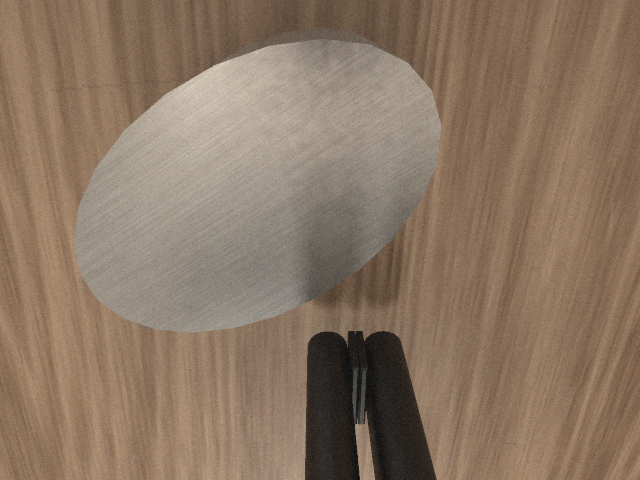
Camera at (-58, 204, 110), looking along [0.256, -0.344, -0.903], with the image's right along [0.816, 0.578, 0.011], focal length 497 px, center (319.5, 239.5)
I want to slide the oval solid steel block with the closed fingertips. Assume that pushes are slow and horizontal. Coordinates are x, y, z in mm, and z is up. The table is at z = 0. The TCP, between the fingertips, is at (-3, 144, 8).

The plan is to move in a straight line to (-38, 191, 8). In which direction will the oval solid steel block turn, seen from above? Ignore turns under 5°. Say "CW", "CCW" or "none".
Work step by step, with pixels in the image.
The push goes from (354, 357) to (354, 124).
In the image, it goes mostly up.
The center of mass is at (260, 171). Projected to the push's height, it's at (264, 157).
The push's line passes right of the center of mass.
Pushing up, right of the center of mass, turns it counterclockwise.
Answer: CCW

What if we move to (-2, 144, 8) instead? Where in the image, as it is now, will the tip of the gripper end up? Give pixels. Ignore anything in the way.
(357, 359)

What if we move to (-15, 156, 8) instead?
(344, 301)

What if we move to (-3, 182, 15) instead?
(461, 260)
